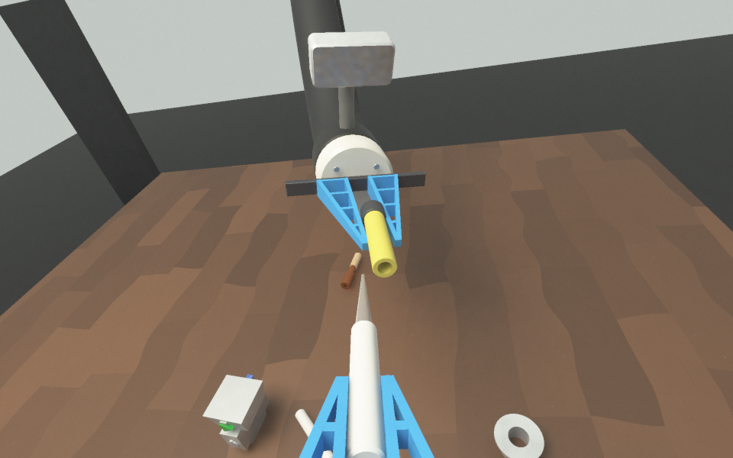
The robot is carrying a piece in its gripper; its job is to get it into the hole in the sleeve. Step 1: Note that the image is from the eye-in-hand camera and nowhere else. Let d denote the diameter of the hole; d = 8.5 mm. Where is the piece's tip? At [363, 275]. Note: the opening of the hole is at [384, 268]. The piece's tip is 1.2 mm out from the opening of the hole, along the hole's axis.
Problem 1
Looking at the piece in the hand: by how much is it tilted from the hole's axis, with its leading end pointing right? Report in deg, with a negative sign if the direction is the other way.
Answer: +2.3
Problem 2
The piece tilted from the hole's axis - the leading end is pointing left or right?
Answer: Right
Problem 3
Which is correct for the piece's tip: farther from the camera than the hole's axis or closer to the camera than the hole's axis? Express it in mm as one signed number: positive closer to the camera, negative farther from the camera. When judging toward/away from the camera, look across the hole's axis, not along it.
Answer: -1
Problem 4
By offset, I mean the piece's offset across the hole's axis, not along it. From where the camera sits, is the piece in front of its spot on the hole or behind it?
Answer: behind
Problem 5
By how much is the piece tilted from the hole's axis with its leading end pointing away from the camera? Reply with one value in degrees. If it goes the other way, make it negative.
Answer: +13.2
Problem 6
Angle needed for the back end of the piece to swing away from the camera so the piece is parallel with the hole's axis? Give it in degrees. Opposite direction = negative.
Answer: +13.2
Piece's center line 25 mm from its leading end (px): [363, 296]
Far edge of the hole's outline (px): [385, 273]
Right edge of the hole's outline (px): [392, 266]
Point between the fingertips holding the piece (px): [364, 382]
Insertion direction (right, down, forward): [-0.09, -0.51, 0.85]
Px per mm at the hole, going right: 1.8
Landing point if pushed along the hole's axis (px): [362, 273]
